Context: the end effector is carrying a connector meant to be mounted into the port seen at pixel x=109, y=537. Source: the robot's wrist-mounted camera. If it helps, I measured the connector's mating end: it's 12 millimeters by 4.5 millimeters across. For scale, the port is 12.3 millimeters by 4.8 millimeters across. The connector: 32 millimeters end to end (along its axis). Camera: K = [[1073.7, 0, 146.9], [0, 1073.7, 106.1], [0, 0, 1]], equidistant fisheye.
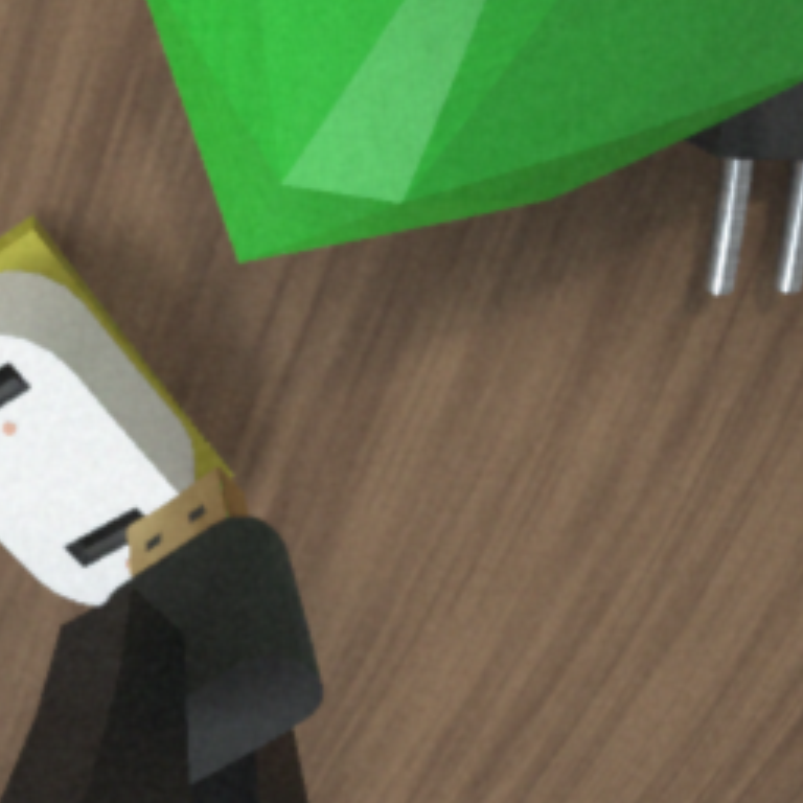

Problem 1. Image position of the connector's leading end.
[185, 510]
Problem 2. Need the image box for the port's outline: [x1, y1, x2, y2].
[61, 505, 157, 569]
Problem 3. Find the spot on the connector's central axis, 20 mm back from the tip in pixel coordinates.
[202, 634]
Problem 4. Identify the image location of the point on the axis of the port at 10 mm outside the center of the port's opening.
[105, 585]
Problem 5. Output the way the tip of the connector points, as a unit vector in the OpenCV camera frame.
[-0.04, -0.21, 0.98]
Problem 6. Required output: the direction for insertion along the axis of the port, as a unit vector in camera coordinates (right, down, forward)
[0.02, -0.25, 0.97]
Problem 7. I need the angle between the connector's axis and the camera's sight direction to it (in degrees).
34
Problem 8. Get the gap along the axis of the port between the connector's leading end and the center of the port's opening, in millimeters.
24.8
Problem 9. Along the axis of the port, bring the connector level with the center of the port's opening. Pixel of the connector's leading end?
[182, 393]
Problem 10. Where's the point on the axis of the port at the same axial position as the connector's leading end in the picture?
[99, 665]
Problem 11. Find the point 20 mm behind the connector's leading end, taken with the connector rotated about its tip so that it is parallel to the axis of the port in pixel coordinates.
[188, 640]
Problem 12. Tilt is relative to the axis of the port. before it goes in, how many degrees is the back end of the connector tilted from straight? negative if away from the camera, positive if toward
+2°
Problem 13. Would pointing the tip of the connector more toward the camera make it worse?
No
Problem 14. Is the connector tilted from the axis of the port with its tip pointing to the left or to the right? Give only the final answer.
Left
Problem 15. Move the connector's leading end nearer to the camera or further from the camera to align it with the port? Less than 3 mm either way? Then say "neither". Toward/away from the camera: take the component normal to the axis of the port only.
Further
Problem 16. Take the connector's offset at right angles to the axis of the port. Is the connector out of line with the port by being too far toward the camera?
Yes
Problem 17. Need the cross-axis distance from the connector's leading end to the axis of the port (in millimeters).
24.5
